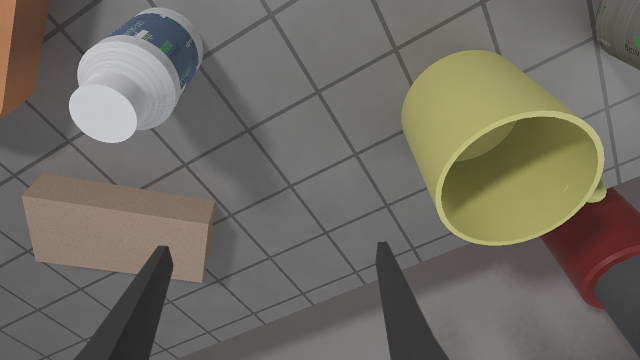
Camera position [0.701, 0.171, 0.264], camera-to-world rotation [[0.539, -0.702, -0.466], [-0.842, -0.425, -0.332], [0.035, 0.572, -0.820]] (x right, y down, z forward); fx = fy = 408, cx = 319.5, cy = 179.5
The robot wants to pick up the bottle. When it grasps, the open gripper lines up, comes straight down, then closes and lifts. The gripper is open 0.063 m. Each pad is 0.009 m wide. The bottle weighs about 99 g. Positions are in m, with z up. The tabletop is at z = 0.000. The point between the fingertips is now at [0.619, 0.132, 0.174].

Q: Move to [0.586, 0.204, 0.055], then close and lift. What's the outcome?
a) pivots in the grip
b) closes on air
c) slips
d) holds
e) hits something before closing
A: d

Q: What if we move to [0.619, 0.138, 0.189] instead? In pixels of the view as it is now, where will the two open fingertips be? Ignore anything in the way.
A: [133, 287] and [366, 282]

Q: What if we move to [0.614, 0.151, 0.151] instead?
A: [128, 193] and [313, 191]
